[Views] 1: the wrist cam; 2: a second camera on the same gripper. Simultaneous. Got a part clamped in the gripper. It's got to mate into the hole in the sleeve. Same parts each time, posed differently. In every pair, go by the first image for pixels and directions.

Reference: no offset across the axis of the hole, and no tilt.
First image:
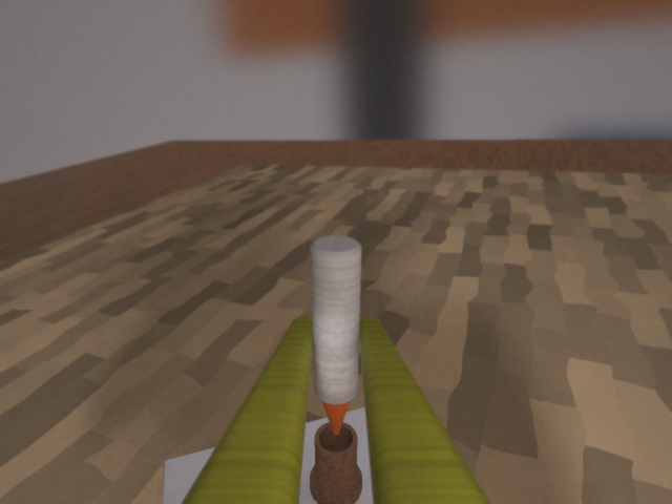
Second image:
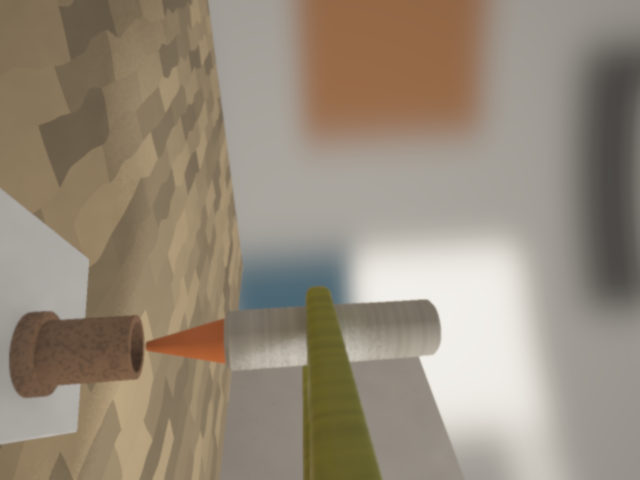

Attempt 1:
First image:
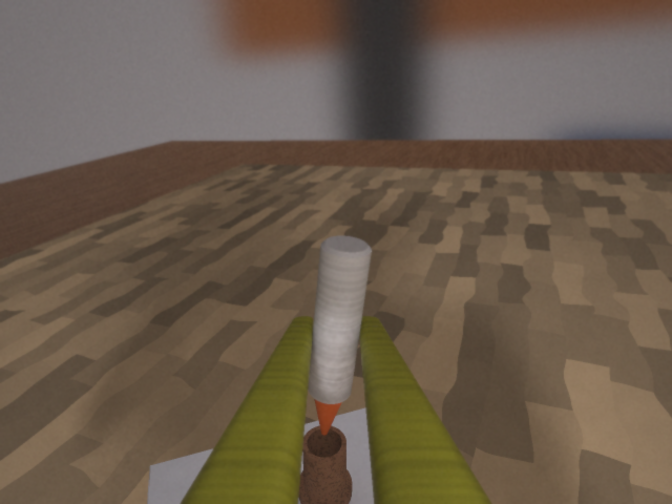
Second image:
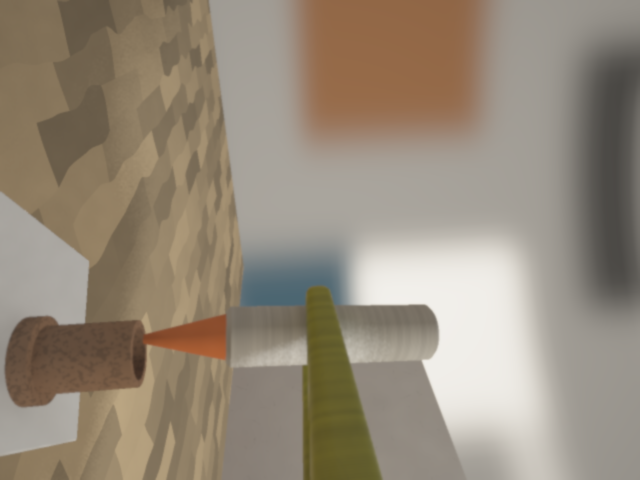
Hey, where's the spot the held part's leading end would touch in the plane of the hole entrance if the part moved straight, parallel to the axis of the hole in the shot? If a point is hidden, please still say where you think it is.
(324, 434)
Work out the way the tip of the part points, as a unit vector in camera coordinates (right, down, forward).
[-0.10, 0.92, 0.39]

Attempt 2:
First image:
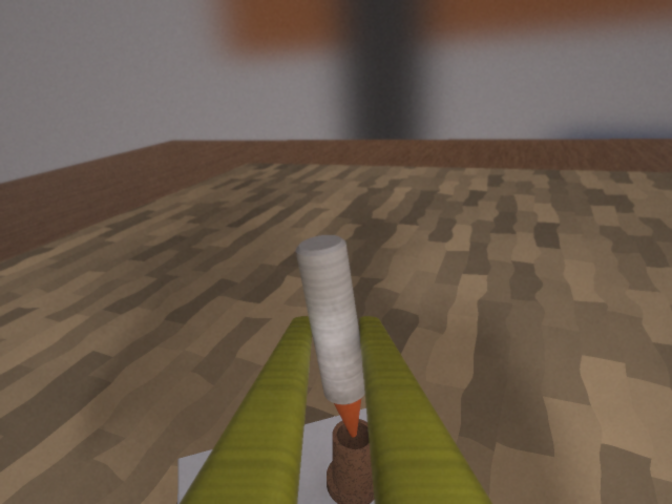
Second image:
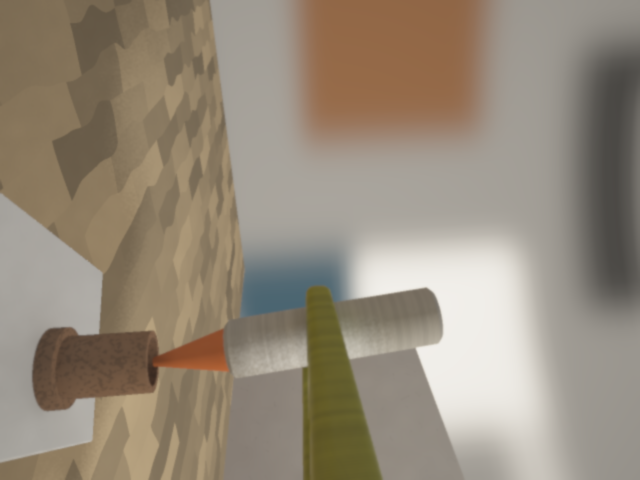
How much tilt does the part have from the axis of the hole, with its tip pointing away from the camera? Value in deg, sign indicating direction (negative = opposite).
-1.4
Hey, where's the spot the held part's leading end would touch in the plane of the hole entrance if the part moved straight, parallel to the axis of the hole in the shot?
(353, 435)
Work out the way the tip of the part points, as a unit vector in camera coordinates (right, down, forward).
[0.15, 0.92, 0.36]
